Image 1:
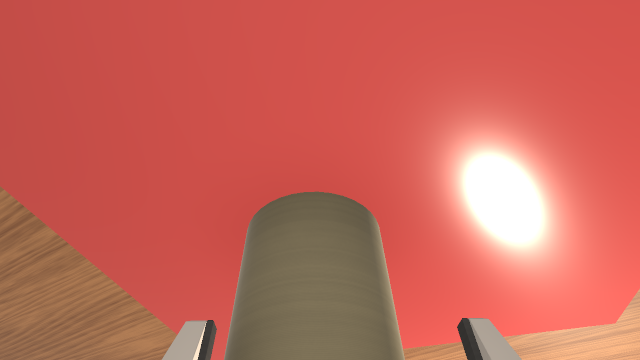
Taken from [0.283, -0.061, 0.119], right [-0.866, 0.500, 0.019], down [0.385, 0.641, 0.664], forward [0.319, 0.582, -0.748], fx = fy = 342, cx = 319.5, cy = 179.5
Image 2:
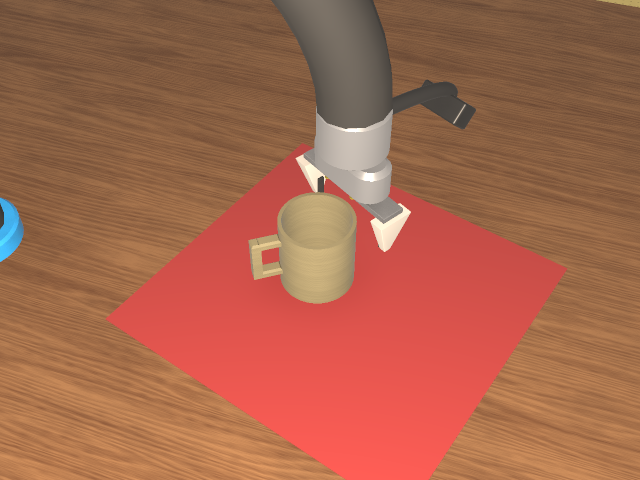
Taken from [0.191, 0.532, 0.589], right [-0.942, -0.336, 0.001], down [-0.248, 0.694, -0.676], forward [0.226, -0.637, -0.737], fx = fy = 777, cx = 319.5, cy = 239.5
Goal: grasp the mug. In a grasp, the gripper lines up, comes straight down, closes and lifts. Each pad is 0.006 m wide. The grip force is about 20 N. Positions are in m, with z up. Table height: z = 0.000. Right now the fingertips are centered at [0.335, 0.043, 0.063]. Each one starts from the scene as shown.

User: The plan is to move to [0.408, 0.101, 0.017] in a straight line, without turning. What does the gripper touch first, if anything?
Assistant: The mug

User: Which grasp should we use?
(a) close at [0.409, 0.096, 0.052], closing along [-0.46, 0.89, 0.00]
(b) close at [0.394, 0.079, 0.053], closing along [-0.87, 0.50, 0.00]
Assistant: (a)

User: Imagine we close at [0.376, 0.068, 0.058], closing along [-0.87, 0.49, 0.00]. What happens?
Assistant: A finger hits the mug on the way in.

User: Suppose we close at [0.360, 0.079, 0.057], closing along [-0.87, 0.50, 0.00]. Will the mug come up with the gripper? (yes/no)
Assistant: yes

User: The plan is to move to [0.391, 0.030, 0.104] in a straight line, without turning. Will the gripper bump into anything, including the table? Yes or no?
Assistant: No

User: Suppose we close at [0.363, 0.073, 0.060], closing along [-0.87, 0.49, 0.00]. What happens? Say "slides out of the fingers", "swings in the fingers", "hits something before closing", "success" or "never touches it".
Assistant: success

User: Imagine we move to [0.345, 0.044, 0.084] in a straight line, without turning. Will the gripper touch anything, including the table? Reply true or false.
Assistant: false

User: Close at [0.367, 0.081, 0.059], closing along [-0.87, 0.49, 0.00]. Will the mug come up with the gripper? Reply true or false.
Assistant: true

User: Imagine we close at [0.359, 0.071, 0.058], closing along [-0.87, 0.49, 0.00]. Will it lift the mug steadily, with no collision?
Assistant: Yes.

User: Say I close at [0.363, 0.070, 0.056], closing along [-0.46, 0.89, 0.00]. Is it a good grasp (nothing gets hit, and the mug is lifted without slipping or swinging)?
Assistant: Yes
